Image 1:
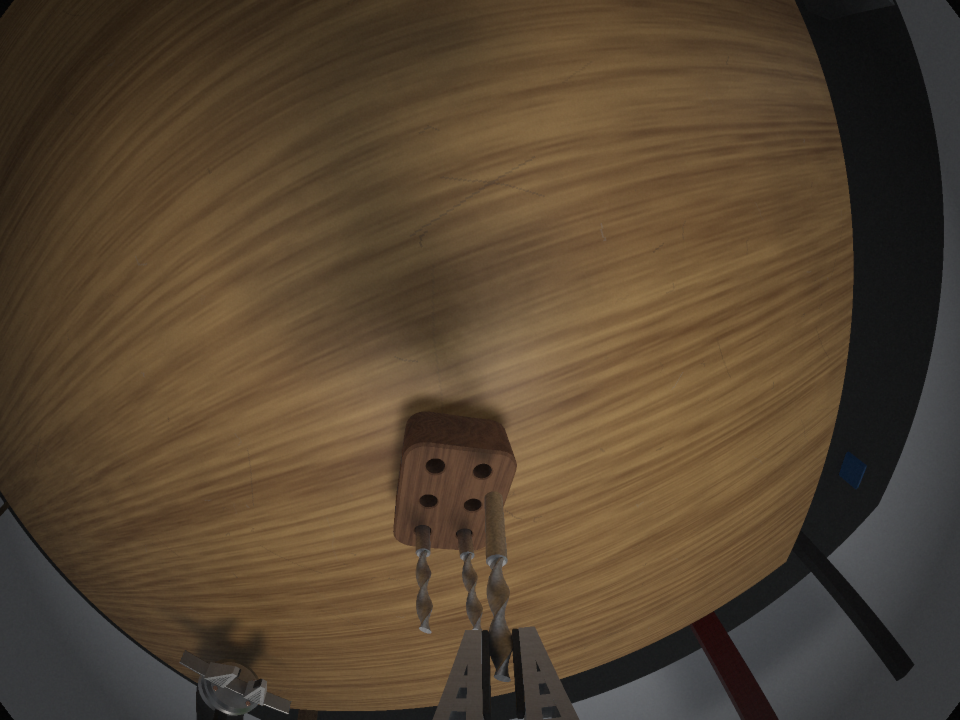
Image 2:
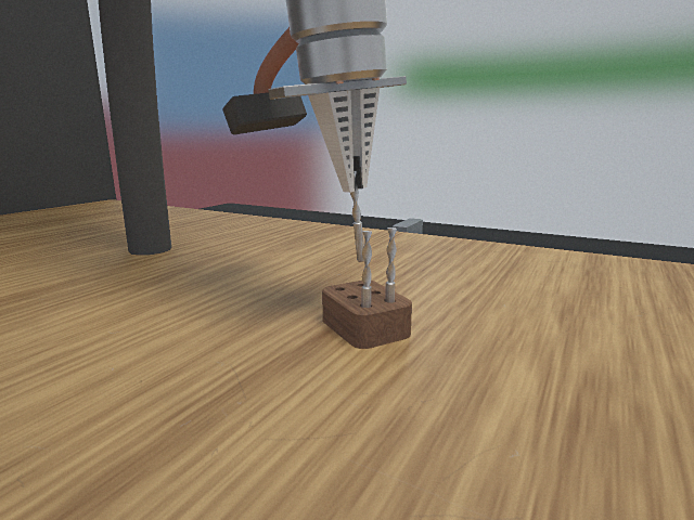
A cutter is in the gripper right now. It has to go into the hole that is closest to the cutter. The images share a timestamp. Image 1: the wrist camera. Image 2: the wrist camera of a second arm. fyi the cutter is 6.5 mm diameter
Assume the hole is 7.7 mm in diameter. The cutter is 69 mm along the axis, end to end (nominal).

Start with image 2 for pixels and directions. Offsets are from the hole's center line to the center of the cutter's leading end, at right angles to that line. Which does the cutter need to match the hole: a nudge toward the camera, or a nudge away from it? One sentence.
It needs a nudge toward the camera.
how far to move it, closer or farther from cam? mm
closer, 2.8 mm
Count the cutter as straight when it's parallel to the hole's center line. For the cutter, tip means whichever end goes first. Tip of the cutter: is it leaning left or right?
Right.
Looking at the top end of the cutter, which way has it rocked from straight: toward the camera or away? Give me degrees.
Toward the camera, 4°
